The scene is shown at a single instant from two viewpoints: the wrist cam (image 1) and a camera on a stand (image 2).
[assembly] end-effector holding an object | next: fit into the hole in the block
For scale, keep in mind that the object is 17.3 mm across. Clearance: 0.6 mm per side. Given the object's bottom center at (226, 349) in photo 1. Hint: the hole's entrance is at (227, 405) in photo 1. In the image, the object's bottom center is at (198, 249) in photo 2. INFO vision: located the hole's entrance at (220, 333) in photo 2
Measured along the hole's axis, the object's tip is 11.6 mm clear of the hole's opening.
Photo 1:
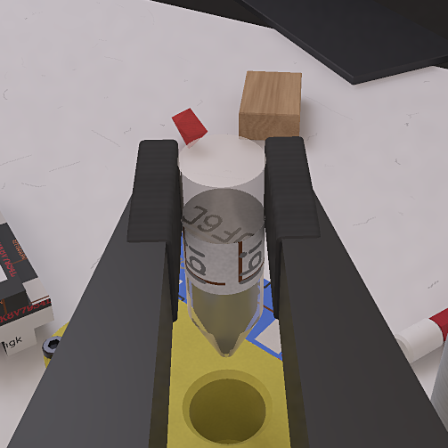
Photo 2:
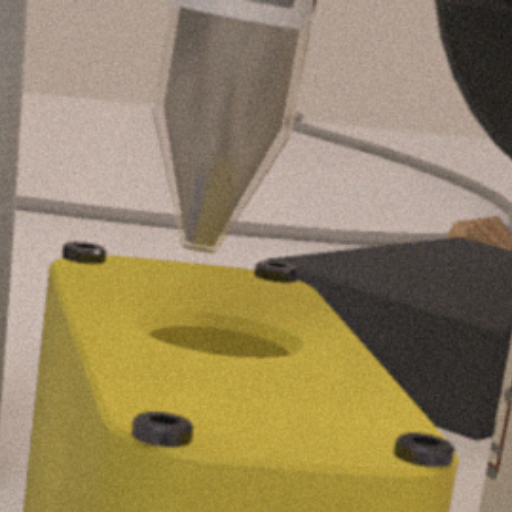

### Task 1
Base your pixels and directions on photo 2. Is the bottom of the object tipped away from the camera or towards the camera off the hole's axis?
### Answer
Towards

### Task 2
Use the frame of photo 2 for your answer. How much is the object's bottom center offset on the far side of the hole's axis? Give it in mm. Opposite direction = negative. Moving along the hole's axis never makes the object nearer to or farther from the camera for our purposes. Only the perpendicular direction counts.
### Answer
-5

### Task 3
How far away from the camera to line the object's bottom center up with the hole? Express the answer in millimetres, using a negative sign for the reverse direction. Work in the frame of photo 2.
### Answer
5

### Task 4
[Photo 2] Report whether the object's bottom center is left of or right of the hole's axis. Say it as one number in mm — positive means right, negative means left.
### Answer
-4

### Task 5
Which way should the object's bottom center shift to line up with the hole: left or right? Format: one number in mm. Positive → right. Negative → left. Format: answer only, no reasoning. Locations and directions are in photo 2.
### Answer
4

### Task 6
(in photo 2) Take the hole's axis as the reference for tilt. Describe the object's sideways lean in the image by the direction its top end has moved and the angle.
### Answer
Right, 3°

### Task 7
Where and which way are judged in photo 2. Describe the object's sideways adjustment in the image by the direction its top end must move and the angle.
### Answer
Left, 3°

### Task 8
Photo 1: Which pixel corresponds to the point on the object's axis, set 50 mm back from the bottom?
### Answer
(222, 187)

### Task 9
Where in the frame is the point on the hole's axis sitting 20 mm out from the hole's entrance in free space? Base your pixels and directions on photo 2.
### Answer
(241, 180)

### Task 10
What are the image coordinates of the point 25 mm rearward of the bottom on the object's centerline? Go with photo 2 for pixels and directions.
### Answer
(235, 45)

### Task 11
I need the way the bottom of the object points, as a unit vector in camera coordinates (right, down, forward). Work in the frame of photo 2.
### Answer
[-0.18, 0.94, 0.29]

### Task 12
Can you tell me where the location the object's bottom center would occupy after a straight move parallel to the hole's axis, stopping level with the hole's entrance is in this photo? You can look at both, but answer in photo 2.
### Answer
(186, 339)

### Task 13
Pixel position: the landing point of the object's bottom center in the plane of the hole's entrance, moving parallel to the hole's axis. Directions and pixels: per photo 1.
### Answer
(226, 382)
